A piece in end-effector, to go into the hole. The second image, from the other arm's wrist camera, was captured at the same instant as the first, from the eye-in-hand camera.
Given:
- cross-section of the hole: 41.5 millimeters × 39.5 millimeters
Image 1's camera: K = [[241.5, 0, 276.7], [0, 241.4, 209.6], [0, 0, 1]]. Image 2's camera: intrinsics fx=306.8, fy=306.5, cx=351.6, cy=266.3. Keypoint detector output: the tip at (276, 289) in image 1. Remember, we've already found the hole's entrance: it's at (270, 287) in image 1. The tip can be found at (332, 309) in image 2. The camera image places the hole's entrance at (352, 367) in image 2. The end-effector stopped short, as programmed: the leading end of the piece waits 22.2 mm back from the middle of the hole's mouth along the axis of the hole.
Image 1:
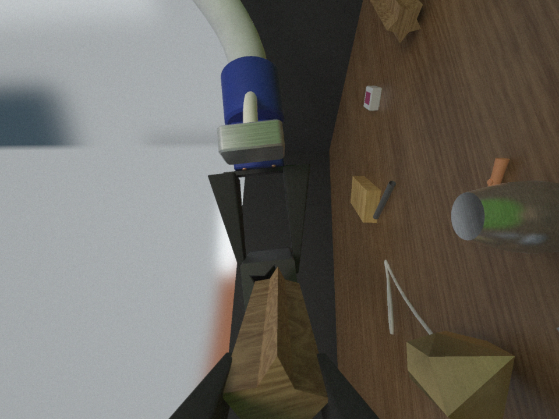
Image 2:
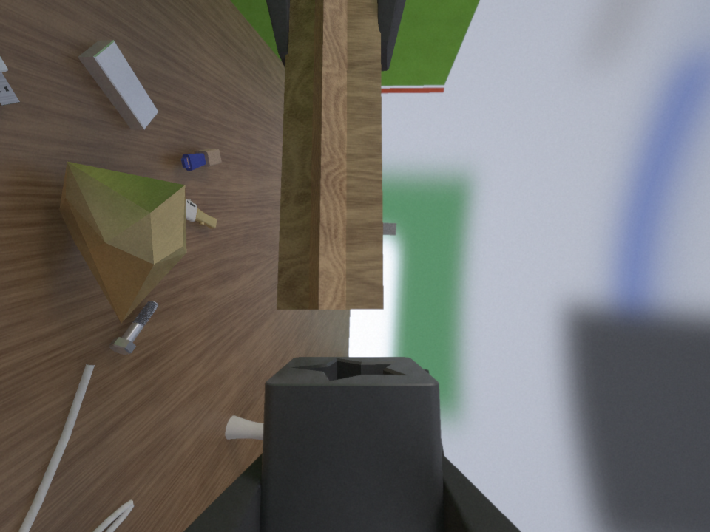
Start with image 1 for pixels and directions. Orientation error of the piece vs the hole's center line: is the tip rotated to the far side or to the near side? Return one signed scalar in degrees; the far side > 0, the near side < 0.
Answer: 0
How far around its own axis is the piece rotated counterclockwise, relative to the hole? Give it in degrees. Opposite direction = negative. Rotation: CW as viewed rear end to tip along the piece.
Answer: 9
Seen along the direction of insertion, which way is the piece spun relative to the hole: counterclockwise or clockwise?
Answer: It's spun counterclockwise.
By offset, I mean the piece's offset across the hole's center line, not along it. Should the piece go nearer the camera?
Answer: No
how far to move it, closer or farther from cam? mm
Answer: farther, 5.6 mm
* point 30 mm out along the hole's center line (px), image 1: (268, 298)
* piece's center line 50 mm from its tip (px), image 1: (276, 313)
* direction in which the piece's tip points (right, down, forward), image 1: [0.00, -0.01, 1.00]
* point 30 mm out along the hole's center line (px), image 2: (352, 289)
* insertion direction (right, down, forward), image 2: [0.00, 0.99, -0.13]
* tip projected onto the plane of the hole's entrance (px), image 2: (332, 369)
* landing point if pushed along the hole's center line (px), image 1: (277, 281)
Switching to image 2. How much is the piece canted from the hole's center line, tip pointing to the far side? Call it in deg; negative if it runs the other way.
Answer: 0
